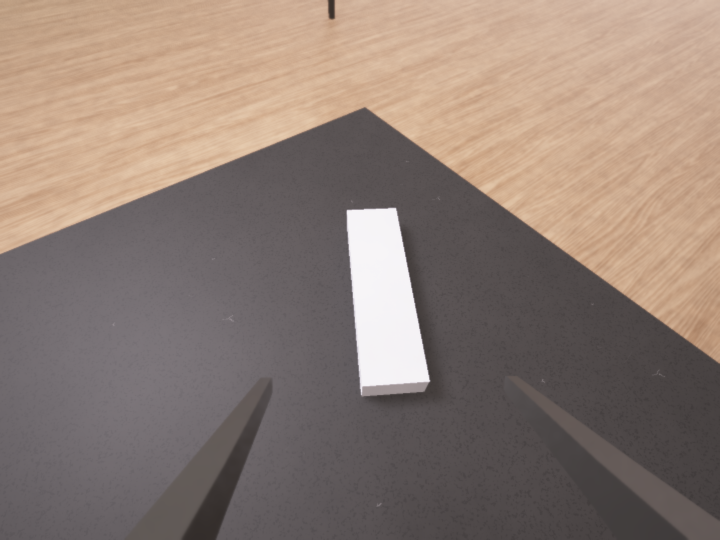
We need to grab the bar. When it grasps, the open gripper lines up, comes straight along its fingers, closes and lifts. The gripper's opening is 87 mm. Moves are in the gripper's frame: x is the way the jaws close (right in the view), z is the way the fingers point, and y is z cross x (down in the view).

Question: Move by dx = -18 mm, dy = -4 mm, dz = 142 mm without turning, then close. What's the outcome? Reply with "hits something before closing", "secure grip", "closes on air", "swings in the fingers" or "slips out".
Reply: hits something before closing

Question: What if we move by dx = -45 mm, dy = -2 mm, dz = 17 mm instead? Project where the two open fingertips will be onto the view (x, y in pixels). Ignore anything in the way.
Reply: (171, 361) and (381, 360)

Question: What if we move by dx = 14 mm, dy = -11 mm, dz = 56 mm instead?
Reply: (322, 313) and (488, 313)

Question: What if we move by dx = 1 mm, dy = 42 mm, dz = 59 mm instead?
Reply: (298, 406) and (456, 405)

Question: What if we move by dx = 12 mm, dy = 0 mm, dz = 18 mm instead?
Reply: (310, 362) and (514, 361)
